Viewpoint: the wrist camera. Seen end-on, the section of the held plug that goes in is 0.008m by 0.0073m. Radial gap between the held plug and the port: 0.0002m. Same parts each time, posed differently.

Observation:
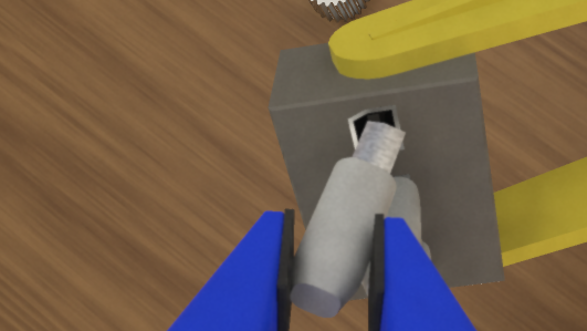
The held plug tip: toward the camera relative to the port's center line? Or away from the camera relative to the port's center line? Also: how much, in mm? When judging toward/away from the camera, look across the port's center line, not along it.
Toward, 0.6 mm

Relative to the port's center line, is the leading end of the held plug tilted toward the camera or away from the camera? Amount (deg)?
Toward, 9 degrees
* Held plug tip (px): [381, 138]
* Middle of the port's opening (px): [375, 131]
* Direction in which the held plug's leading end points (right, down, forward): [0.24, -0.71, 0.66]

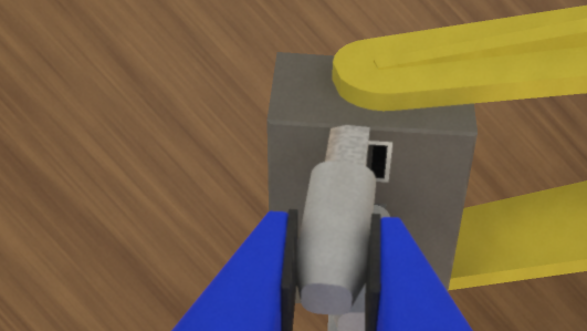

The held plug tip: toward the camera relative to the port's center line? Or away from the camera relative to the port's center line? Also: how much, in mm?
Toward, 5.1 mm

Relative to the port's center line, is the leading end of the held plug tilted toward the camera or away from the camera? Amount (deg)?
0 degrees
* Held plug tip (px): [349, 141]
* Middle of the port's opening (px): [366, 161]
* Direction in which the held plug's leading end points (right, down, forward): [0.04, -0.69, 0.72]

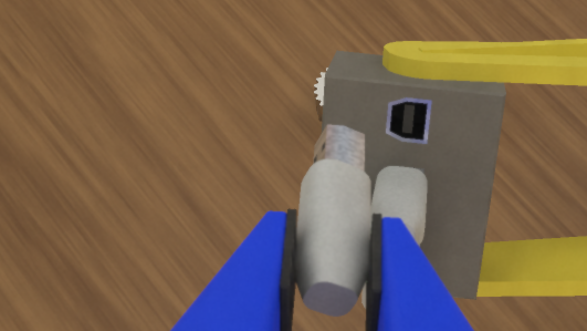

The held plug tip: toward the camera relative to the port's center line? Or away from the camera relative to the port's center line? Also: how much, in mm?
Toward, 1.6 mm

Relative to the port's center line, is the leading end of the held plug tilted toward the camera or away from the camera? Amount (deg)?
Toward, 19 degrees
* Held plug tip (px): [338, 141]
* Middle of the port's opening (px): [408, 120]
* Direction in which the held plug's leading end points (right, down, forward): [-0.03, -0.69, 0.72]

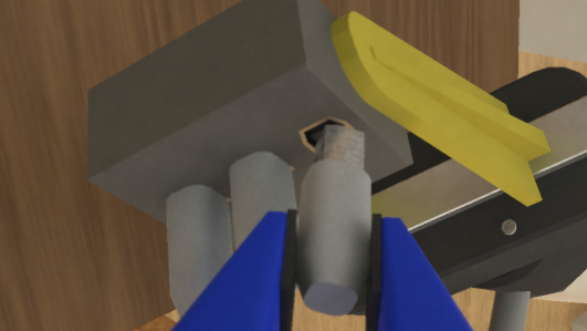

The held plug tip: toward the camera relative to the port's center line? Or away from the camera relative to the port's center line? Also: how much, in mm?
Toward, 2.3 mm

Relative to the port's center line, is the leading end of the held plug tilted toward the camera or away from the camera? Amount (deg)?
Away, 15 degrees
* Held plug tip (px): [338, 141]
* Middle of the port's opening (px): [327, 135]
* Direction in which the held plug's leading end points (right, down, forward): [-0.03, -0.69, 0.72]

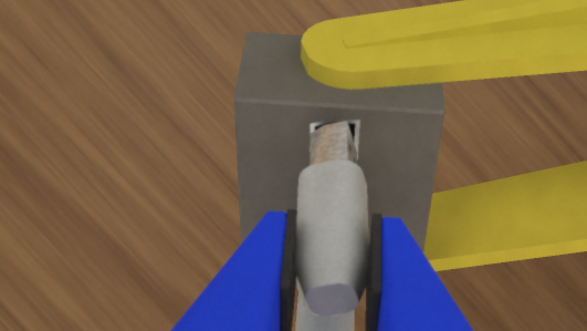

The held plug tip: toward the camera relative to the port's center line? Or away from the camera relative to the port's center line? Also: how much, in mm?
Toward, 2.7 mm

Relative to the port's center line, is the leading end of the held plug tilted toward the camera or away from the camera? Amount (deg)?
Toward, 1 degree
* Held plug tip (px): [333, 139]
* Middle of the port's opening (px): [334, 139]
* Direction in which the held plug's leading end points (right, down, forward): [-0.06, -0.70, 0.71]

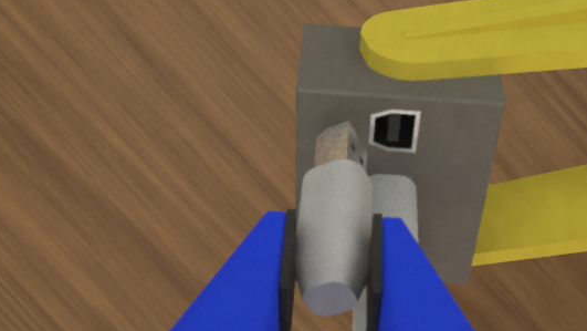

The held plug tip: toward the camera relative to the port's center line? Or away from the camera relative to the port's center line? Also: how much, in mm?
Toward, 0.7 mm

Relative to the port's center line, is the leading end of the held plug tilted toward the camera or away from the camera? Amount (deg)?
0 degrees
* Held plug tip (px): [340, 141]
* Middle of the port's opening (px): [393, 130]
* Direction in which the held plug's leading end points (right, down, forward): [-0.01, -0.69, 0.72]

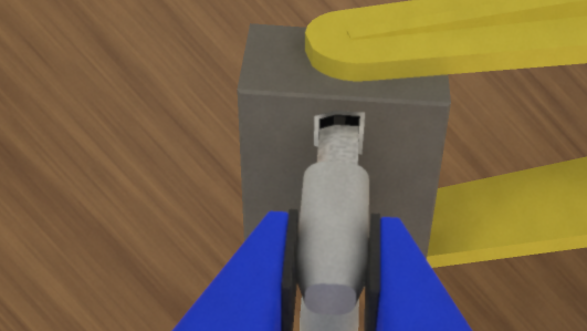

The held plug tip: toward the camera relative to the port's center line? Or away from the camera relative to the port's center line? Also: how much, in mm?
0.0 mm

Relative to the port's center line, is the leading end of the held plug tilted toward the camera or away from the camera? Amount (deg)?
0 degrees
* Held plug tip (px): [338, 141]
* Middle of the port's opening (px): [338, 132]
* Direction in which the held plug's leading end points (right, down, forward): [-0.03, -0.69, 0.72]

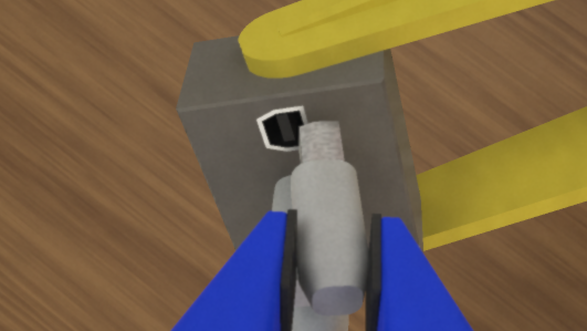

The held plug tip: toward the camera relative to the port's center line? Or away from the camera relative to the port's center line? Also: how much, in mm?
Toward, 2.1 mm

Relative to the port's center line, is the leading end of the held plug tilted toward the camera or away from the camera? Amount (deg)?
Toward, 1 degree
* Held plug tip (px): [318, 137]
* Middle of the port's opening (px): [285, 130]
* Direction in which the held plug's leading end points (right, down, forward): [-0.15, -0.72, 0.68]
